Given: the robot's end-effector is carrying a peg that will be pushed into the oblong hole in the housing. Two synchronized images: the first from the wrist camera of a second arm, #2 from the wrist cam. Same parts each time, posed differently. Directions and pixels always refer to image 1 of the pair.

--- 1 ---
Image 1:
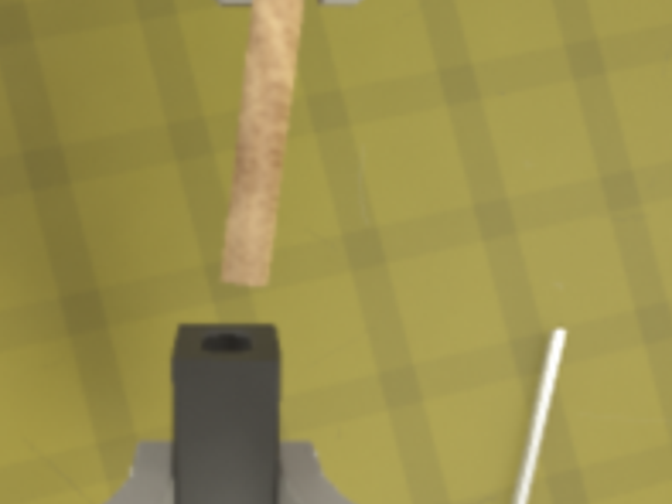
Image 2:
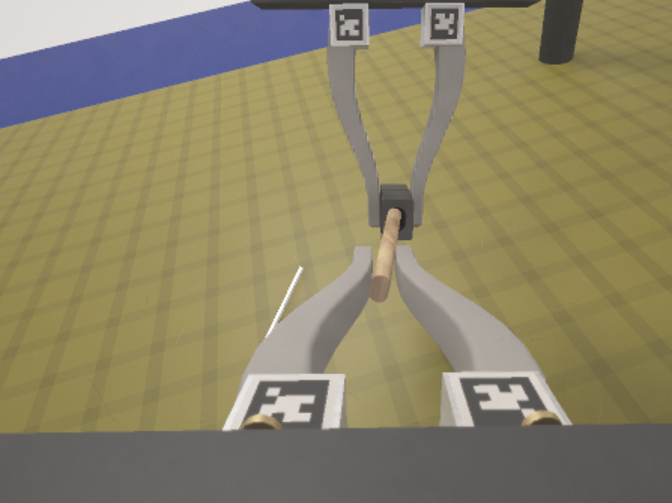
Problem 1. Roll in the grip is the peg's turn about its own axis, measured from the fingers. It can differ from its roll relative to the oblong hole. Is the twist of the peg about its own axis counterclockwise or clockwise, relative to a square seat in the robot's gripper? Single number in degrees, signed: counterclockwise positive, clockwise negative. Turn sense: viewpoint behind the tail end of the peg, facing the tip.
-11.2

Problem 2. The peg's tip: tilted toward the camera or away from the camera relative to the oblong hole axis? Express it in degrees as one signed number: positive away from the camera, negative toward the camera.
-7.4

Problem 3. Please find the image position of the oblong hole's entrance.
(226, 340)

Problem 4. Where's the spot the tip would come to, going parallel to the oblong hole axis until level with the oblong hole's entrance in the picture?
(243, 346)

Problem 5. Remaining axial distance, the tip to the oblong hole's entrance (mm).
9.7 mm

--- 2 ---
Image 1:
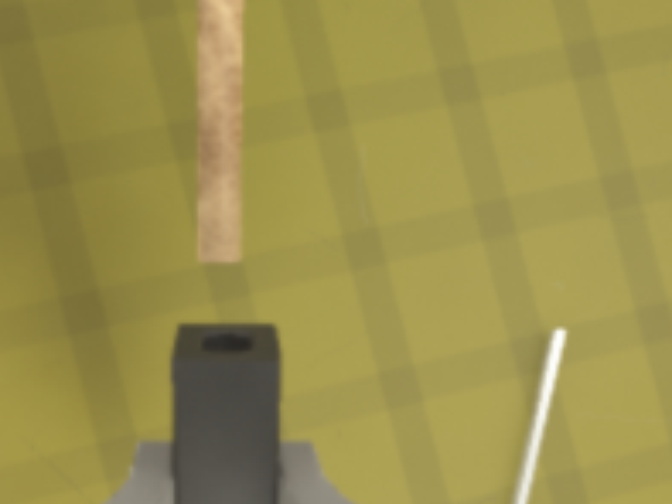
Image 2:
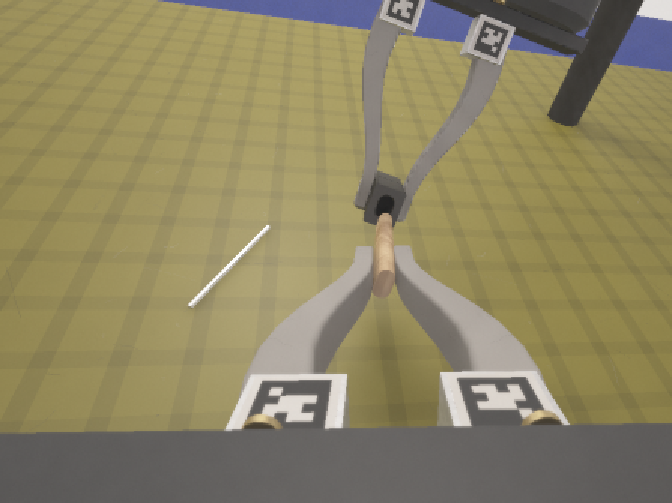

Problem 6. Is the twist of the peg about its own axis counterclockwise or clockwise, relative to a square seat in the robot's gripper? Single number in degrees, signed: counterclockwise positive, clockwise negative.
-19.8

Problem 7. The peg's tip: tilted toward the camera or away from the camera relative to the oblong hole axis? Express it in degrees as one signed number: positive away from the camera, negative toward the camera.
-3.5

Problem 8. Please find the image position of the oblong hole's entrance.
(226, 340)

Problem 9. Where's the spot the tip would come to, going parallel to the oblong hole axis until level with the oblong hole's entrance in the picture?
(218, 332)

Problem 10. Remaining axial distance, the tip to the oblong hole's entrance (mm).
11.5 mm

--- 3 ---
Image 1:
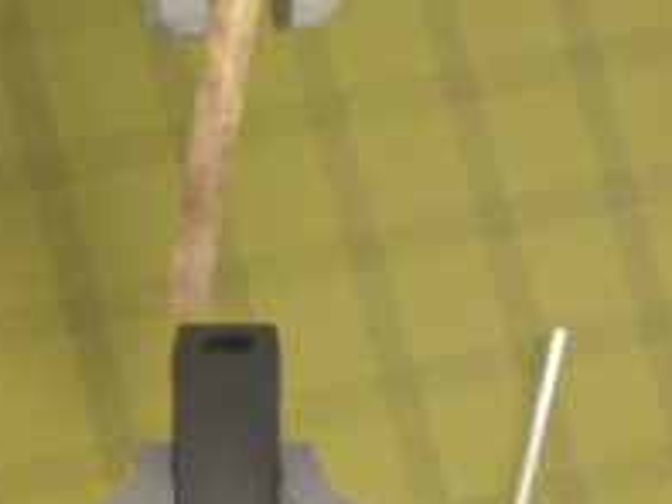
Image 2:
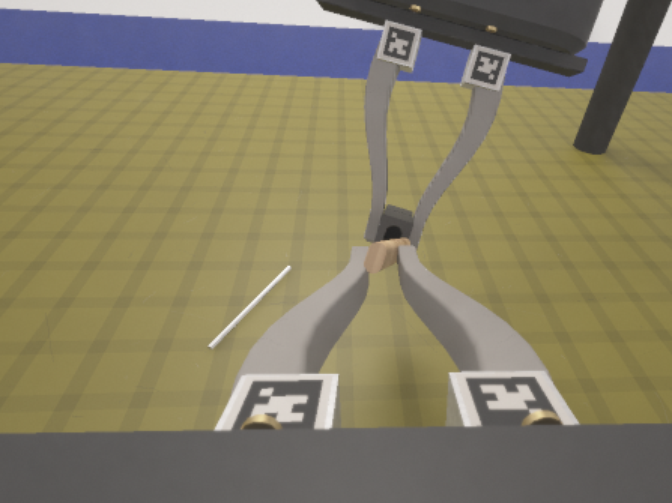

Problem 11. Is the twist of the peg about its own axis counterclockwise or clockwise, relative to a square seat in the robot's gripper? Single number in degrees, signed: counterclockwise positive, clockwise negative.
-19.7

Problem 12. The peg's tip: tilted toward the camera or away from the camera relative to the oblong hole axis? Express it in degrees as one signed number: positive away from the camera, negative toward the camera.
7.1

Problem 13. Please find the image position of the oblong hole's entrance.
(226, 340)

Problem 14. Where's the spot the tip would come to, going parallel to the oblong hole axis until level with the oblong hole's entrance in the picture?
(187, 336)

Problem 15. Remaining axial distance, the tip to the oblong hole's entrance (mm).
5.9 mm

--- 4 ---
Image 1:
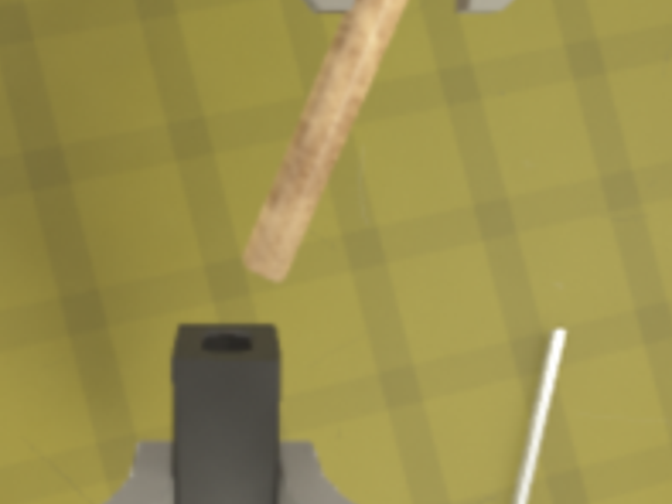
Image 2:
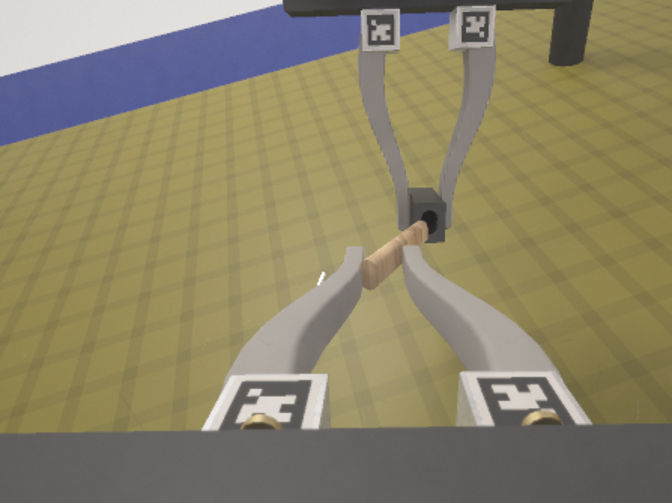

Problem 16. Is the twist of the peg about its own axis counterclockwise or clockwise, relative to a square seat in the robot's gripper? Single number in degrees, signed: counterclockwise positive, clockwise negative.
4.9

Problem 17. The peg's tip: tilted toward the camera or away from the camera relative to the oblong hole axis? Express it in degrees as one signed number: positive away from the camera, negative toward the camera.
0.9

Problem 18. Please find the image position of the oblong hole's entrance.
(226, 340)

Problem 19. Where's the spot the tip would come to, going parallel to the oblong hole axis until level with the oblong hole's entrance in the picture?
(261, 338)

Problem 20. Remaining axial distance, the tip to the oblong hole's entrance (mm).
10.7 mm
